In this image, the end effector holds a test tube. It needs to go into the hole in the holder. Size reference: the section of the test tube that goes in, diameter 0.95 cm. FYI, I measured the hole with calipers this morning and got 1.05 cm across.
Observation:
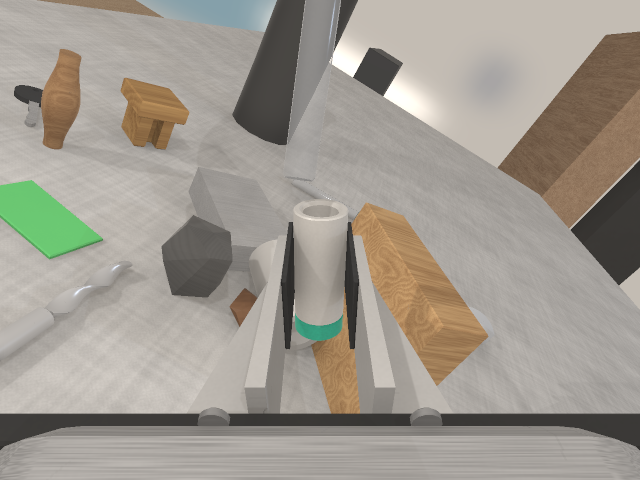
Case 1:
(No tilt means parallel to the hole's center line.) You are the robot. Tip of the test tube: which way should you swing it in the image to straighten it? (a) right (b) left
a
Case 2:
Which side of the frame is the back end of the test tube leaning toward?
Right
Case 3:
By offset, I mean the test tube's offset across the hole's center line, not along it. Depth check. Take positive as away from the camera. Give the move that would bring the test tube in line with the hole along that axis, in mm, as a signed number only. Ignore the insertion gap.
-4.8
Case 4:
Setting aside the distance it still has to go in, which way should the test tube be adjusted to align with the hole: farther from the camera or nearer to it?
Nearer
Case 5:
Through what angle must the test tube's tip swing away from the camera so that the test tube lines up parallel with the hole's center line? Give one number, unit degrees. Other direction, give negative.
14
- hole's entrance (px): [320, 208]
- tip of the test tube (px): [298, 178]
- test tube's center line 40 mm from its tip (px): [318, 31]
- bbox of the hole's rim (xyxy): [302, 201, 338, 215]
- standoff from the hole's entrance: 7.3 mm
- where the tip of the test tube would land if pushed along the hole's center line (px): [298, 202]
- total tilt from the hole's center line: 16 deg
